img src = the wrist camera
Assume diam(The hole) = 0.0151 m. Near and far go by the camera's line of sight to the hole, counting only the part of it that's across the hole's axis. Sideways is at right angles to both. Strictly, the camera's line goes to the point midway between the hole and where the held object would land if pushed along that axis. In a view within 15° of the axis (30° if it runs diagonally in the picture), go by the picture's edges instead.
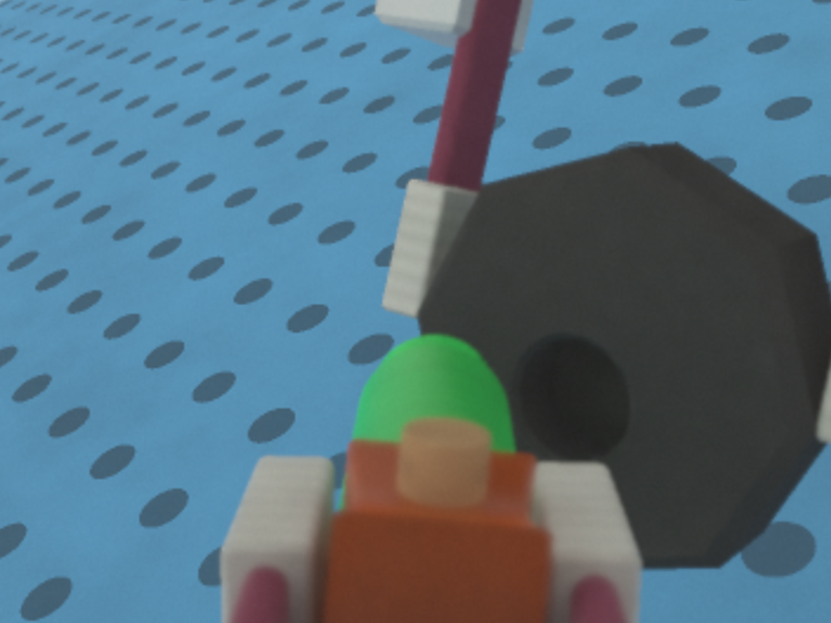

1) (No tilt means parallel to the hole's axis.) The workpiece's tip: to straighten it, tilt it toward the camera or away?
Toward, by 30.3°.
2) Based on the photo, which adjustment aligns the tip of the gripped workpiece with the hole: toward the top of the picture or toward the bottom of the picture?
down
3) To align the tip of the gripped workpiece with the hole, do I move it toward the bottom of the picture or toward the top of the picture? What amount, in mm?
7 mm down
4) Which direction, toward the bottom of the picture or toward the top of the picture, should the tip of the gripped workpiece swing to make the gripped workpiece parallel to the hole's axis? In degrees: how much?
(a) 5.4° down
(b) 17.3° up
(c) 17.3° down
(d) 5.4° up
c
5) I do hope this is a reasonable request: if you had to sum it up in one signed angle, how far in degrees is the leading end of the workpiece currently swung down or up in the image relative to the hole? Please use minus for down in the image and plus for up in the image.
+17.3°
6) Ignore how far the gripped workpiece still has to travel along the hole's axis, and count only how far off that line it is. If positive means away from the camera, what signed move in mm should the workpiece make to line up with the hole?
-11 mm
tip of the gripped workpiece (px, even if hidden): x=433, y=393
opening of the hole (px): x=570, y=401
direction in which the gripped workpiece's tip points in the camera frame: [0.03, -0.18, 0.98]
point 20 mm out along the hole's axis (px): x=480, y=440
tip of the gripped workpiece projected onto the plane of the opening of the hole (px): x=480, y=376
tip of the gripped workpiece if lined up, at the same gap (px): x=526, y=420
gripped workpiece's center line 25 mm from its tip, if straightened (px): x=295, y=442
